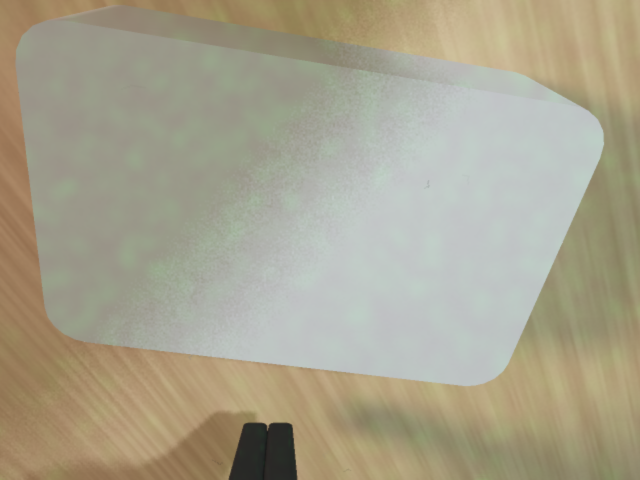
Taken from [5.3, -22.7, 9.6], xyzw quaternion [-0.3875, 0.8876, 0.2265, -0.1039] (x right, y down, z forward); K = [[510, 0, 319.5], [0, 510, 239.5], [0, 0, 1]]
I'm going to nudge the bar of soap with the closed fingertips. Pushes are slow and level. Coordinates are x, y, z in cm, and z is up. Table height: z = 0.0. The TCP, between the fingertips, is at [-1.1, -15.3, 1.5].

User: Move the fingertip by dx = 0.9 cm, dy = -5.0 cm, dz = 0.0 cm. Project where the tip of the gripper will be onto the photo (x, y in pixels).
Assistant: [413, 292]

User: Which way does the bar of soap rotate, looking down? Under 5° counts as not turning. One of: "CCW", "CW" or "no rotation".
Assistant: CCW

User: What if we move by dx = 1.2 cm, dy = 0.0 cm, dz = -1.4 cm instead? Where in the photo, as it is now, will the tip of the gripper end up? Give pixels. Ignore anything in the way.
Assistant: [239, 367]
